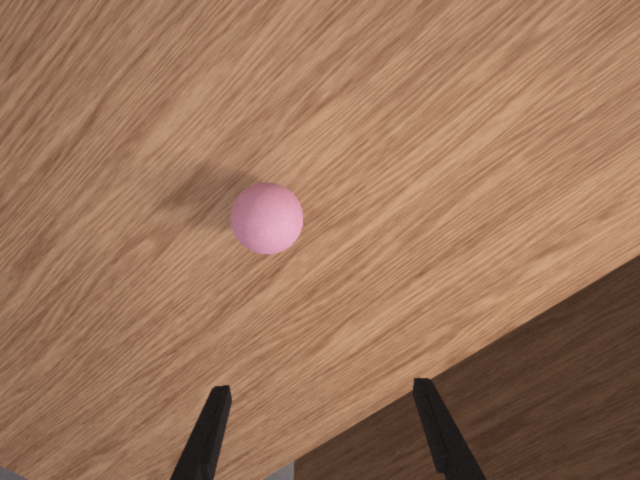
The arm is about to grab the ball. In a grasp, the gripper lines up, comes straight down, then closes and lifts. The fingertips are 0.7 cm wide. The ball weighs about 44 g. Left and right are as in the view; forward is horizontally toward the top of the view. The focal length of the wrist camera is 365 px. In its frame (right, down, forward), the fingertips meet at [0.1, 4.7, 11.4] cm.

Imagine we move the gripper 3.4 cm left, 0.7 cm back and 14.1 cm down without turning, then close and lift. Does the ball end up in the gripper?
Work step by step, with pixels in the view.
Open fingertips: [223, 231] and [308, 228]
Their height above the table: 4.8 cm
Way in: clear.
The fingers overlap it by 0.4 cm from their tips.
They meet a corner or a slope.
That's too steep for friction to hold.
Answer: No
